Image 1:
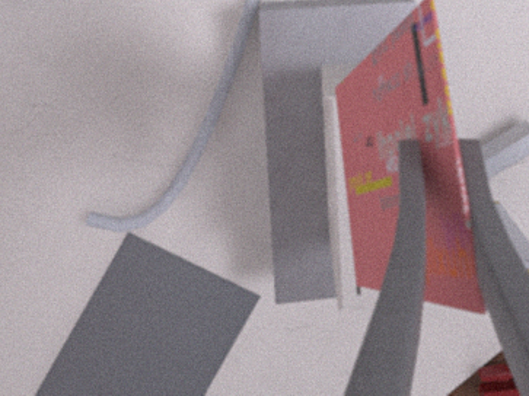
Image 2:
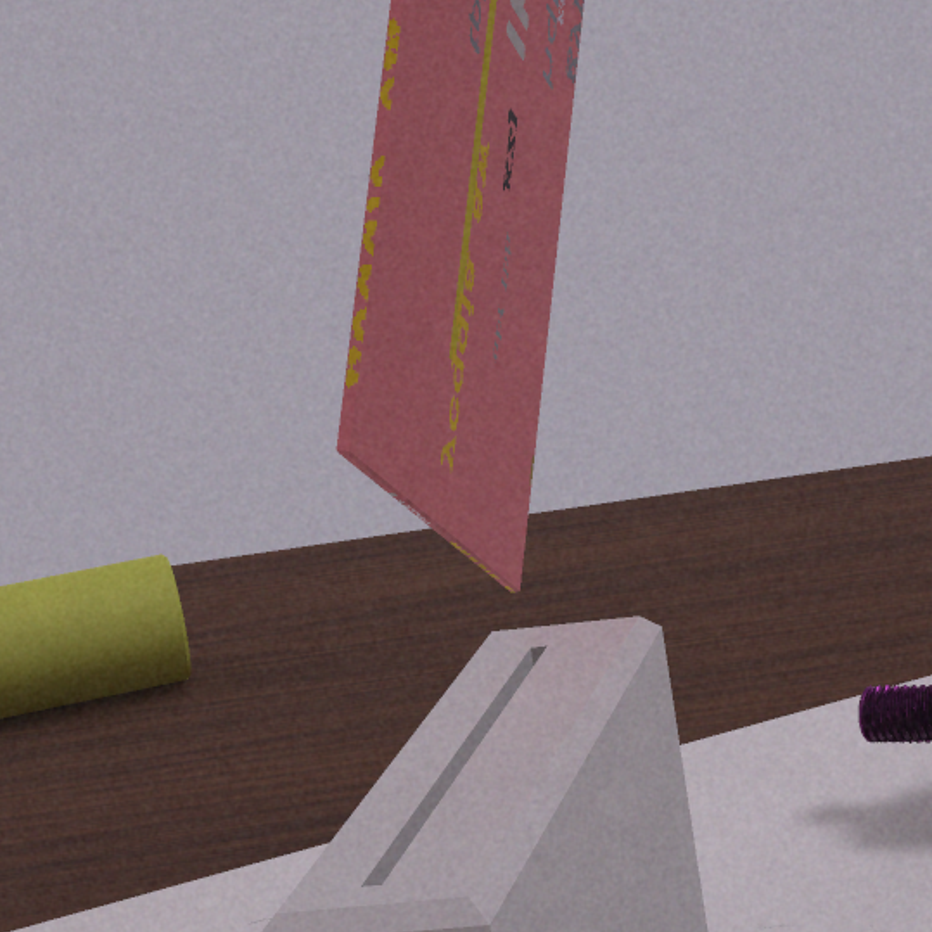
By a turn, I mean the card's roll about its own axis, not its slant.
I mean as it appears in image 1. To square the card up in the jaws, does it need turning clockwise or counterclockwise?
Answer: Clockwise

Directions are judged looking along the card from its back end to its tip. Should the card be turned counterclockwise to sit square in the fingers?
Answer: No

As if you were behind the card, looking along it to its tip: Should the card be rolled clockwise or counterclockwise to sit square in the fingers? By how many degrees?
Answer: Clockwise, 7°

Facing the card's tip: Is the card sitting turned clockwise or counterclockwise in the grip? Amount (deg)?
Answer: Clockwise, 7°
